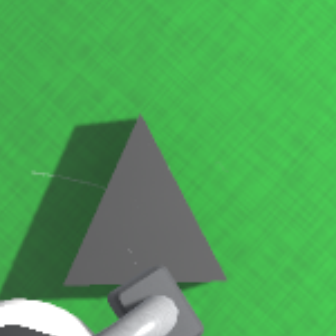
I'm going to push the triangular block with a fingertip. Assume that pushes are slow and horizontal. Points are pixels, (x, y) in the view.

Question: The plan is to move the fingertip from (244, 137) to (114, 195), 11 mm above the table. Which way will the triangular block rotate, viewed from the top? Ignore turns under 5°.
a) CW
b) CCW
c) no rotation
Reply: b
